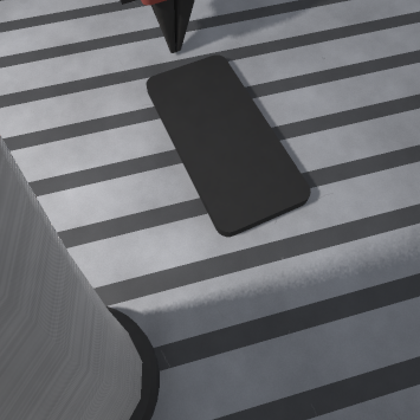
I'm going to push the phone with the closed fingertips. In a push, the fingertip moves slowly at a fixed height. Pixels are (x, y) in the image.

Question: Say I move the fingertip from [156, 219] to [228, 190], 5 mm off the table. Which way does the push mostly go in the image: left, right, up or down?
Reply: right

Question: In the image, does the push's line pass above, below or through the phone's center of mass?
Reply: Below it

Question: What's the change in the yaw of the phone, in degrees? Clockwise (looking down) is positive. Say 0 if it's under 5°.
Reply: -14
